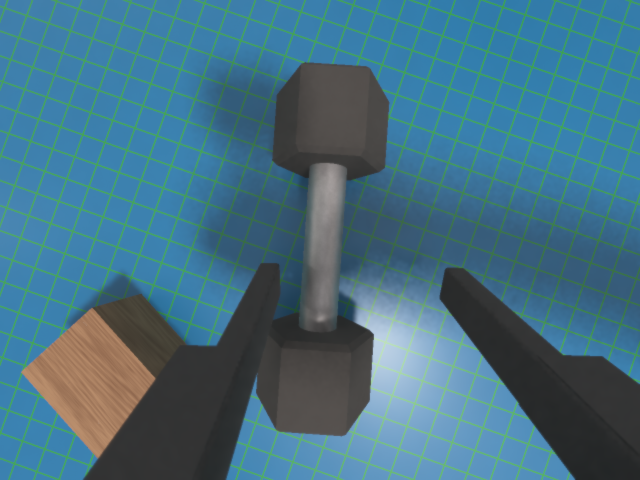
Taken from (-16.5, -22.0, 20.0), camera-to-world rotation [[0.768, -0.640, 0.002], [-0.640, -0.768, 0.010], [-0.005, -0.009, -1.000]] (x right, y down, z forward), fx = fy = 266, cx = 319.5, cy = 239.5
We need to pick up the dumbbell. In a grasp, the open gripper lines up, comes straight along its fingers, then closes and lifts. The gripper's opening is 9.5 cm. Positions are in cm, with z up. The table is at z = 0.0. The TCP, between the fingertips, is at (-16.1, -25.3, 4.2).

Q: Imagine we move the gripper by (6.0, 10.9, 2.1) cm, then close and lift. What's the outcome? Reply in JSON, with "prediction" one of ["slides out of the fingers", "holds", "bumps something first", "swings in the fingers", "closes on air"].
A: {"prediction": "slides out of the fingers"}

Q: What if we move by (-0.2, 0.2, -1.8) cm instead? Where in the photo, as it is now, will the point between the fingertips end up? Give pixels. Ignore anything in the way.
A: (352, 276)

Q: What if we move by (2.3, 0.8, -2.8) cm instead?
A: (371, 245)

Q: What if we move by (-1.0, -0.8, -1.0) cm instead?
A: (353, 299)

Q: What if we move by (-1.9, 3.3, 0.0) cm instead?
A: (300, 258)
